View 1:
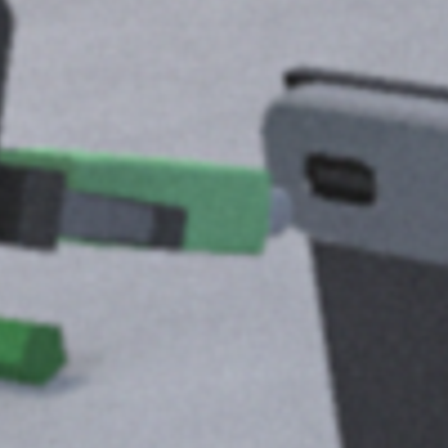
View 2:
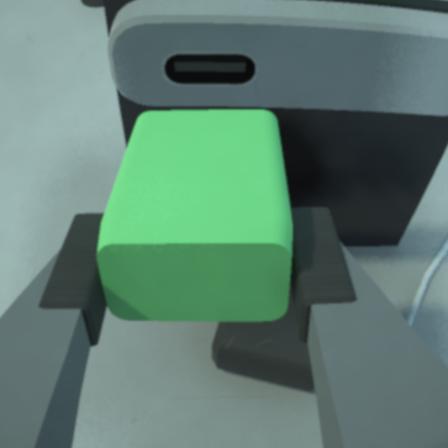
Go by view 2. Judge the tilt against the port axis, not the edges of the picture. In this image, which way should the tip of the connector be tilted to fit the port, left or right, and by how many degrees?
Left, 2 degrees
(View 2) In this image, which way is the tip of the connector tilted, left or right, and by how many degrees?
Right, 2 degrees
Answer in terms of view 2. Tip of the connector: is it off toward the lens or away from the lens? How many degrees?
Away from the lens, 19°
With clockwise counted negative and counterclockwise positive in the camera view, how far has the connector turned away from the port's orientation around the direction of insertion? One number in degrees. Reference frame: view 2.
+2°
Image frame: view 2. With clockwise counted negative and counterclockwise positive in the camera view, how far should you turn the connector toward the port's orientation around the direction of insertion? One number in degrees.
-2°
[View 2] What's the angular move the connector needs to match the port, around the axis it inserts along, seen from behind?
2 degrees clockwise
